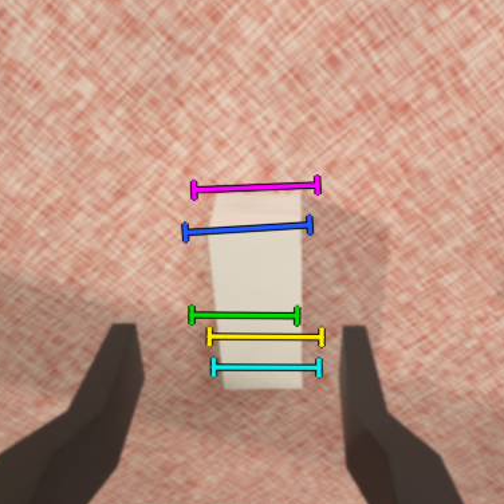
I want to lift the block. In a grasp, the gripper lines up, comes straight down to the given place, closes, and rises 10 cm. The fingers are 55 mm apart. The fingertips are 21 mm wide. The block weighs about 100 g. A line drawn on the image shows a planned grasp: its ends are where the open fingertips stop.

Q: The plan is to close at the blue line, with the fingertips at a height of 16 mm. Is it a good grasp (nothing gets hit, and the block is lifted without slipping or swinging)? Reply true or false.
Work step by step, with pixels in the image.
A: Open fingertips: (185, 232) and (309, 224)
Way in: clear.
The fingers overlap it by 16 mm from their tips.
Width at the pads: 37 mm
Once gripped, the pads press on it head-on.
Weight: about 100 g
Center of mass: (261, 294), 39 mm horizontally from the middle of where it's gripped
The pads can hold that.
Answer: true
